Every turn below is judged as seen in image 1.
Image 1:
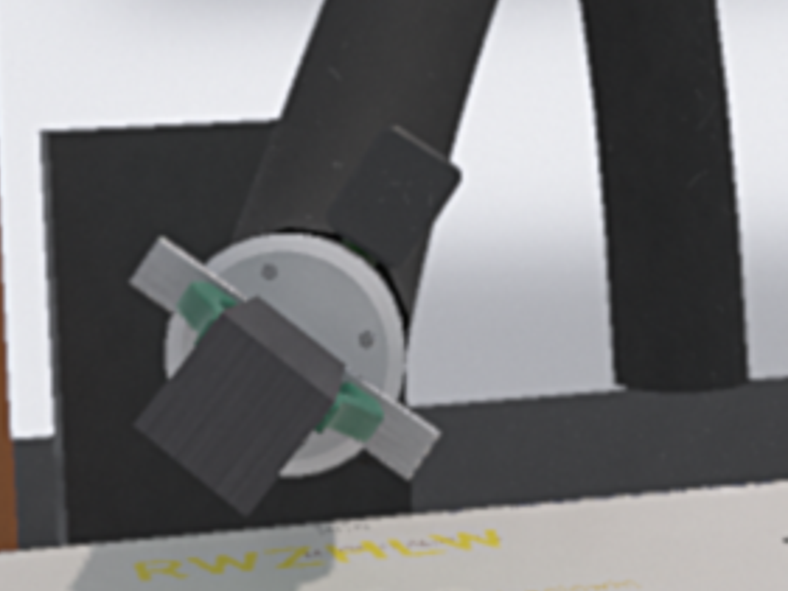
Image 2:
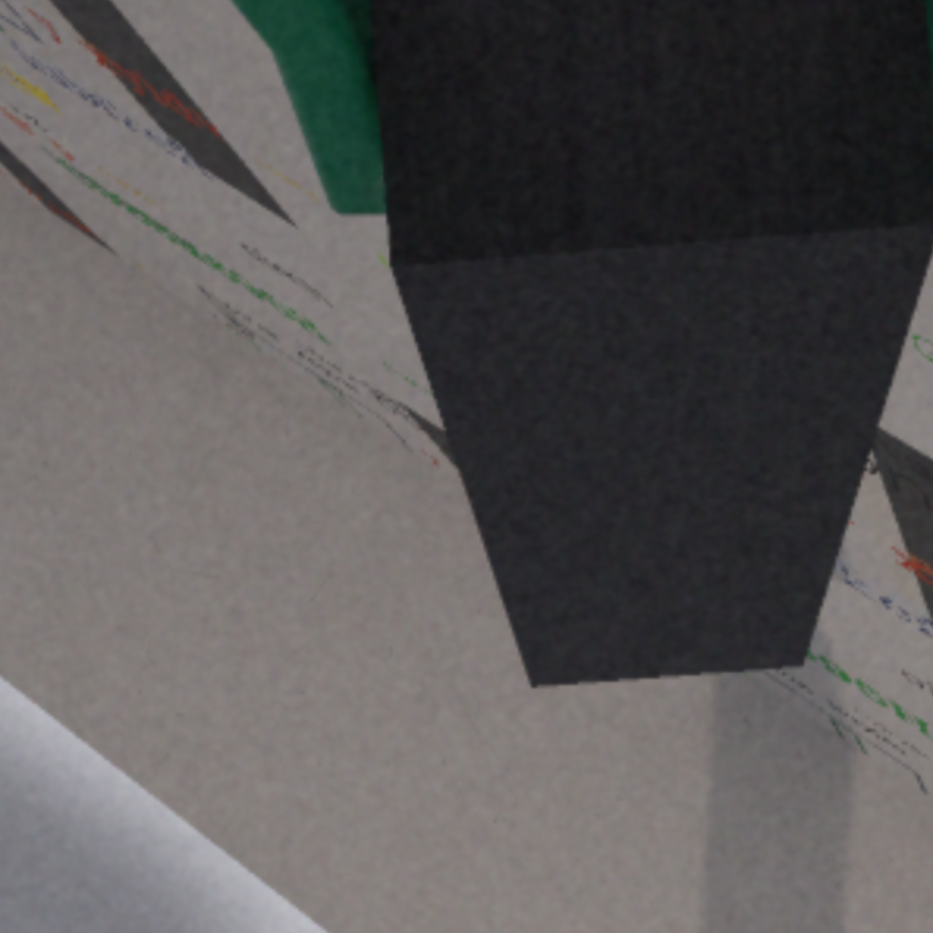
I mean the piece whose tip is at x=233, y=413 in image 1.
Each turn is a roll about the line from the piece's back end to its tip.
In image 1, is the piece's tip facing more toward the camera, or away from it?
Toward
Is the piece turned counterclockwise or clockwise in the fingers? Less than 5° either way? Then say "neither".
neither
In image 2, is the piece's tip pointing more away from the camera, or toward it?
Away
